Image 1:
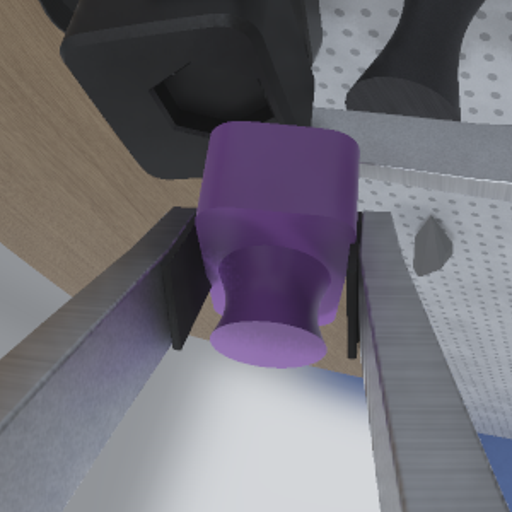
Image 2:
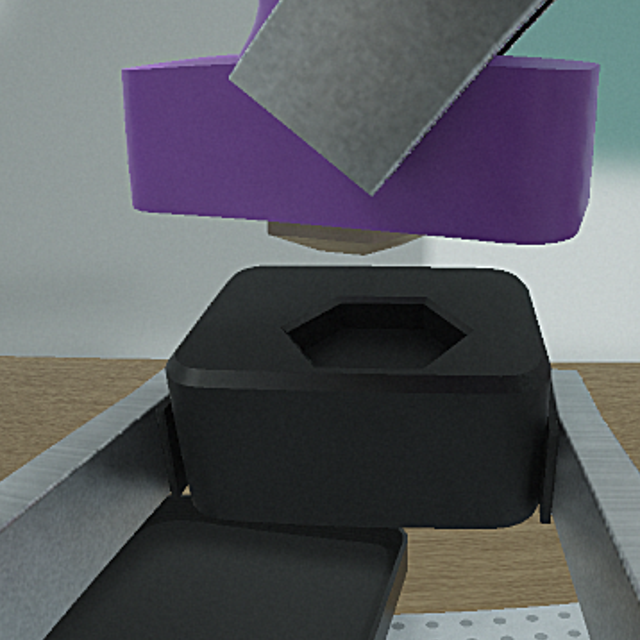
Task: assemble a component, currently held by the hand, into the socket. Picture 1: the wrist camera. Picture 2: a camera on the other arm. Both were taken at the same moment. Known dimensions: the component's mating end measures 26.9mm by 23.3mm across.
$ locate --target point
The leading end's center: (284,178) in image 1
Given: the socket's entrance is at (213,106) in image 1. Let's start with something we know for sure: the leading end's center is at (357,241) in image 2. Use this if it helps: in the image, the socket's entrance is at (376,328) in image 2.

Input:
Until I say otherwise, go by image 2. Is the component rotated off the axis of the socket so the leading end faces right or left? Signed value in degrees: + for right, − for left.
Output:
0
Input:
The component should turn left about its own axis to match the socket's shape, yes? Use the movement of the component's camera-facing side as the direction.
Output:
no
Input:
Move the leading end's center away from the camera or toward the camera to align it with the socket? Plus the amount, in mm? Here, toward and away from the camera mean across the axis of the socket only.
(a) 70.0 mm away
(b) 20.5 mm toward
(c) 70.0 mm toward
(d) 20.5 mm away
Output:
d
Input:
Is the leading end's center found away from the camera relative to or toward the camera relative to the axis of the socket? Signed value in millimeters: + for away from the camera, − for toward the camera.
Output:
-20.5
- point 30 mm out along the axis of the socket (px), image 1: (193,212)
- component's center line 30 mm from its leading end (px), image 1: (272,304)
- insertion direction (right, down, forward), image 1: [0.02, -0.86, 0.51]
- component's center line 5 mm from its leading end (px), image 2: (356,204)
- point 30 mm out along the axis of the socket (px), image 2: (373,153)
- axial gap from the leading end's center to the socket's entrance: 22.1 mm
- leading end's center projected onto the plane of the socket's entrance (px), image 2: (362,388)
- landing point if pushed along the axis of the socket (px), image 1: (293,99)
